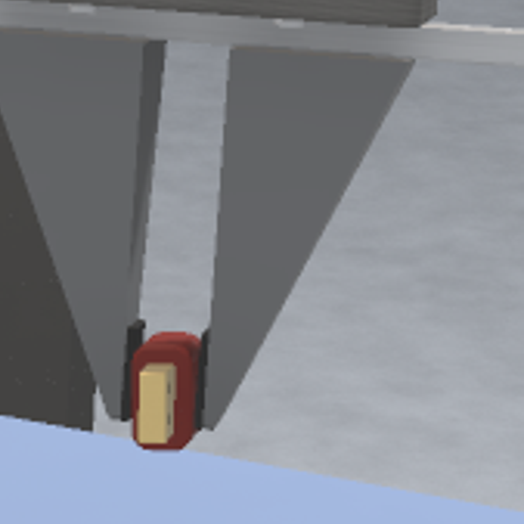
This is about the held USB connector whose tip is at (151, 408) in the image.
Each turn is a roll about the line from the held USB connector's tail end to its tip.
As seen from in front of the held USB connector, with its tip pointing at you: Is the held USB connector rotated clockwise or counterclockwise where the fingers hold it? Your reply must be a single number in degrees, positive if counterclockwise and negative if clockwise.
4.4
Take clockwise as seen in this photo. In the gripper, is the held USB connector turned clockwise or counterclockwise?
counterclockwise
